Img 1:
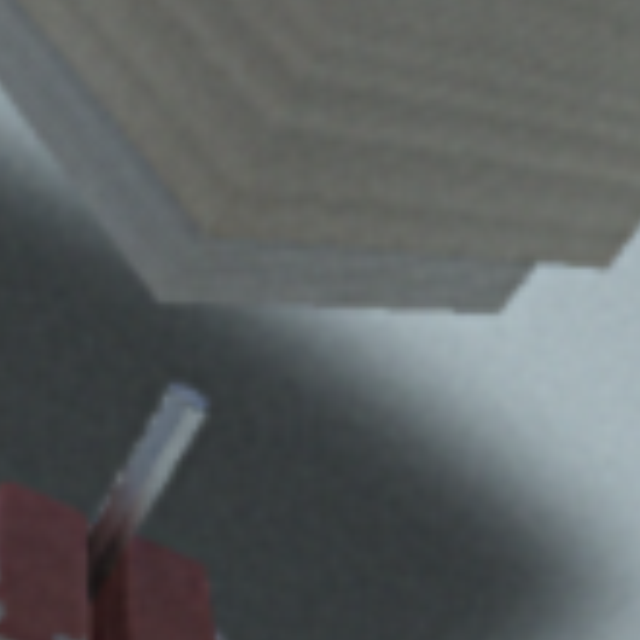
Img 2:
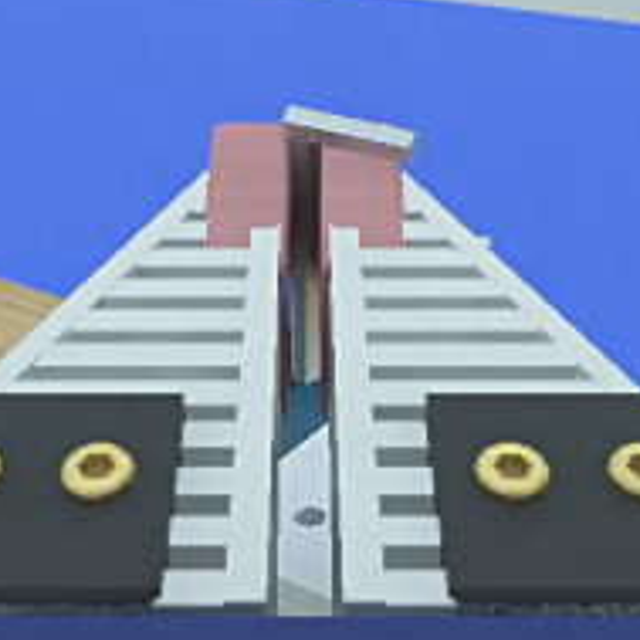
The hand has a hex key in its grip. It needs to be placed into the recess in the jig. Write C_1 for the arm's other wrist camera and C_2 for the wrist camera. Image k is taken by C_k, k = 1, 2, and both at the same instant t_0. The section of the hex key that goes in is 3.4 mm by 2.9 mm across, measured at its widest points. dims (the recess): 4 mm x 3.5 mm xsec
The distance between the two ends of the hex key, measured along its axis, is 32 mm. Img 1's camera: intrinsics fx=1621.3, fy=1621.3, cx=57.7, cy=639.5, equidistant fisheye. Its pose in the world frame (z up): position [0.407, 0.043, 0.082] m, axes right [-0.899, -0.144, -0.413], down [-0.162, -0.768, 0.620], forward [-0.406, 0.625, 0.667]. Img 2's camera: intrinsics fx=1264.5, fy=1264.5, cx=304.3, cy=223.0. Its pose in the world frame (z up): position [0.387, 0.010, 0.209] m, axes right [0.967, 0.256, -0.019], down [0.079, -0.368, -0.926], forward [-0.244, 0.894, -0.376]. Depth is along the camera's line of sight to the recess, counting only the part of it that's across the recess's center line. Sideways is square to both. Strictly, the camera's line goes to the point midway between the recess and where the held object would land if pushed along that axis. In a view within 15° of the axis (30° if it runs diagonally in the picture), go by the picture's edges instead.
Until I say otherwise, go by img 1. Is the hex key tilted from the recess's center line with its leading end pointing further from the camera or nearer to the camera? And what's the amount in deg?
Further, 12 degrees

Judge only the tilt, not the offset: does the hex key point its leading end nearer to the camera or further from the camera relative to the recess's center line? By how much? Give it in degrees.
Further, 12 degrees

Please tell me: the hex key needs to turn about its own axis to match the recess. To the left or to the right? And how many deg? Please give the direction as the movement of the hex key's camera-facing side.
Unclear from this view: somewhere between 25 degrees left and 17 degrees right. A closer look or another angle would help.

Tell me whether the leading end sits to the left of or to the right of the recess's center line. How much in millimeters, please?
Right, 0.2 mm
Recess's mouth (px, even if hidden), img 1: (314, 199)
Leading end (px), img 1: (190, 396)
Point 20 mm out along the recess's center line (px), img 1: (174, 415)
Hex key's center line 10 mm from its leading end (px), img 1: (125, 506)
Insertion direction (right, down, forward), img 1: [0.41, -0.62, -0.67]
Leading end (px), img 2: (305, 375)
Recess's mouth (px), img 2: (310, 516)
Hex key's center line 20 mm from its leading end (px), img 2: (305, 220)
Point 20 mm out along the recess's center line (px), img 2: (307, 359)
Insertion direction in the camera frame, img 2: [0.02, 0.93, 0.38]
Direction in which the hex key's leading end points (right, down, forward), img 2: [0.00, 0.83, 0.56]
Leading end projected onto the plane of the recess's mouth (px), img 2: (308, 516)
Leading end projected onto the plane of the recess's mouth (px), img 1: (317, 201)

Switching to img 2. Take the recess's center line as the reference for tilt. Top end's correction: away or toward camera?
away
